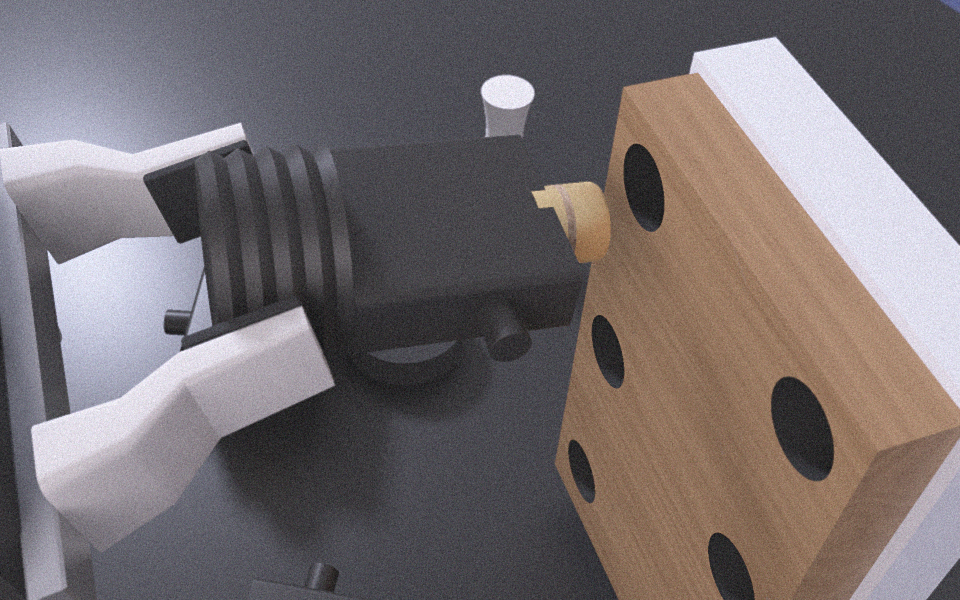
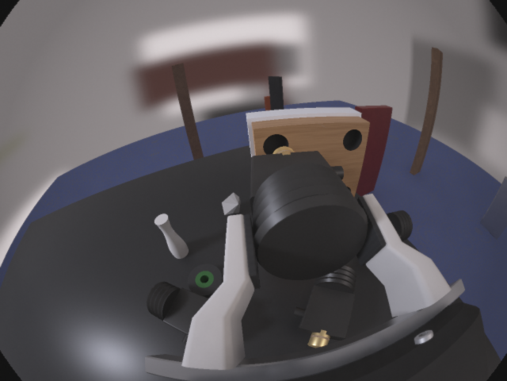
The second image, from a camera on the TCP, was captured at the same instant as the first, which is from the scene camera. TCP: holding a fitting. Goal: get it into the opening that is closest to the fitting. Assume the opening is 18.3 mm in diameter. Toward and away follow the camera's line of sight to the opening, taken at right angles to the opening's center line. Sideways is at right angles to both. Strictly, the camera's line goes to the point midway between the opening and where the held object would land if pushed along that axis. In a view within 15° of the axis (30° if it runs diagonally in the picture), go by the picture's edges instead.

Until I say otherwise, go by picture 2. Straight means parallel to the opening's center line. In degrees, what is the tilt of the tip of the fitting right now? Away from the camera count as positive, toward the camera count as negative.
+6°

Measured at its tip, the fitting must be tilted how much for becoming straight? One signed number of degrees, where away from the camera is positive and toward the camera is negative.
-6°

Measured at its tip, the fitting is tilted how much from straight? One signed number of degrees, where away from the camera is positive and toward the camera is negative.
+6°

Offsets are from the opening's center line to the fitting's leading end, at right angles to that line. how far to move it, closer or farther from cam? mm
closer, 4.2 mm

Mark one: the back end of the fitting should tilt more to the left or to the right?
right

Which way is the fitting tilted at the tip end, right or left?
Right

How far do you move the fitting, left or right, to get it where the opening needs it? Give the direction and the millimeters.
1.4 mm left

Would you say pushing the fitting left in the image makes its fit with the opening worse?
No
